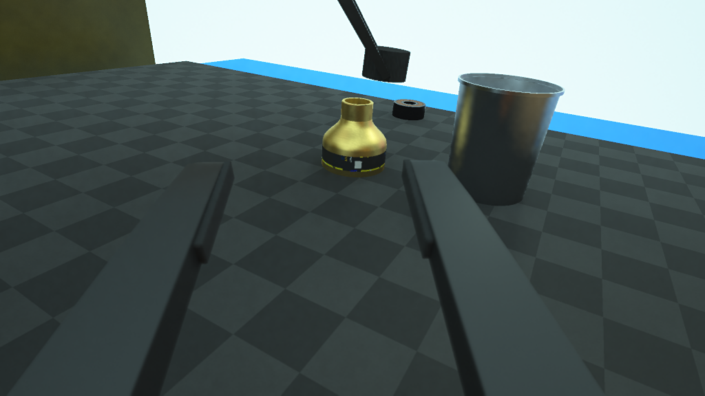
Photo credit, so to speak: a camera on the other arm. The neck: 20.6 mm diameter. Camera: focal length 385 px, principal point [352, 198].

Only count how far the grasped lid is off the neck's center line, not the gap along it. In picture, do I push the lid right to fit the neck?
No
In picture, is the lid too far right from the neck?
Yes
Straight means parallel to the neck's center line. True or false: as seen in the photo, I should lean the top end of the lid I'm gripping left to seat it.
True
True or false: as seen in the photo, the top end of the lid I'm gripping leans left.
False
